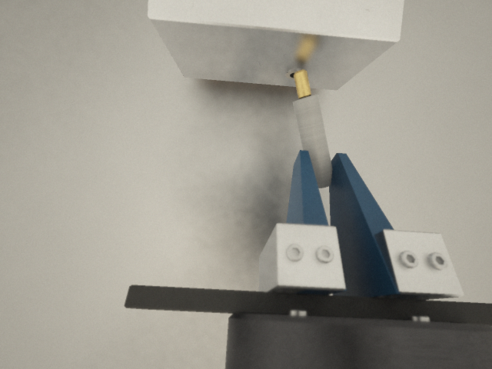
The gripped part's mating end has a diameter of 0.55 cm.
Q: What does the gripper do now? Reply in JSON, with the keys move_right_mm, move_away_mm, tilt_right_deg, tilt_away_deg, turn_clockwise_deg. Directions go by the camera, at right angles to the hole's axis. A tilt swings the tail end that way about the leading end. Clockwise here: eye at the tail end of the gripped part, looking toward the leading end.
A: {"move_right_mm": -1.0, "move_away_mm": 6.1, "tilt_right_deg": -17, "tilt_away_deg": -13, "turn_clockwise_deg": 0}

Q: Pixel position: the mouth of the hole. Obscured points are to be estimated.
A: (296, 75)

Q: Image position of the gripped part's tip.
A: (299, 71)

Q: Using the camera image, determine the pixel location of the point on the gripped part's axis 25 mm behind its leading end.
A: (311, 131)

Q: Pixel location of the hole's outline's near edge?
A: (297, 72)

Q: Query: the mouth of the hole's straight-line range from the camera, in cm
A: 11.5 cm

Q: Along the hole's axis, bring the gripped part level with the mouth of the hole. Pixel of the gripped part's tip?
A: (299, 69)
